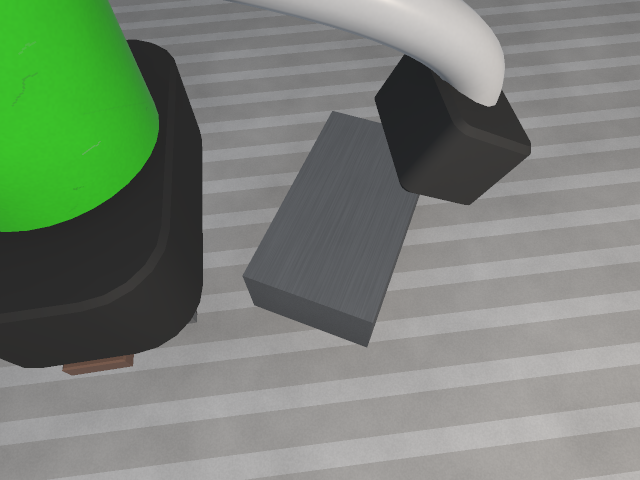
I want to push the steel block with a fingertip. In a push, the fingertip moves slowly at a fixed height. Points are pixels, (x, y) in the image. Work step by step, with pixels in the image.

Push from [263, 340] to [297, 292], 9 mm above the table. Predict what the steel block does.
Center of mass: [348, 219]
Looking along the push, its line passes 2 mm left of the center of mass.
That leaves almost no lever to turn it.
Answer: It slides along with almost no turn.
